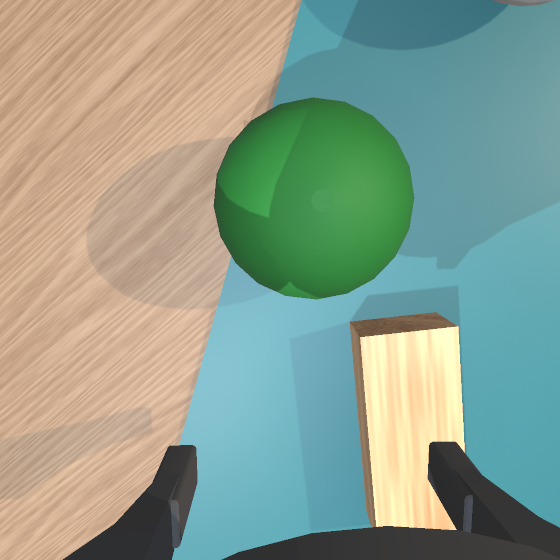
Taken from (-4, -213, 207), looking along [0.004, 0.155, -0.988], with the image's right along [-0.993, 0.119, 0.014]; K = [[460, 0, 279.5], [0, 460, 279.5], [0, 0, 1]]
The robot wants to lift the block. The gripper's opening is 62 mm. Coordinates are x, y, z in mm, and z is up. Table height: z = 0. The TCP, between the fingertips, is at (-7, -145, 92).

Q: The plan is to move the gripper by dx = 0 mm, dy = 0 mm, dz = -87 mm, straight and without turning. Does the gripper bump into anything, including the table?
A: Yes.

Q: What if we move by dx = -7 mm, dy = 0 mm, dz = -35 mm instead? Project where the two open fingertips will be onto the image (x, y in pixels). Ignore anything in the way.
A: (232, 406) and (413, 403)

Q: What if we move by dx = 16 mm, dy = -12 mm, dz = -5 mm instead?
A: (137, 421) and (363, 418)

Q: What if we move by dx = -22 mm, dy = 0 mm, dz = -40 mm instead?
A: (278, 395) and (453, 392)

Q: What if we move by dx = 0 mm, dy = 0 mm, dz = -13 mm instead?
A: (204, 439) and (412, 436)

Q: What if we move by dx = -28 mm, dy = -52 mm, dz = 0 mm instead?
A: (279, 260) and (525, 258)

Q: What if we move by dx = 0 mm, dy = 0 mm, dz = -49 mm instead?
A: (218, 392) and (384, 389)

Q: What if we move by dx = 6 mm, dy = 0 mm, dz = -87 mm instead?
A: (214, 361) and (351, 359)

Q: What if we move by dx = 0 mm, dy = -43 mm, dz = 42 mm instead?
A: (116, 364) and (494, 359)
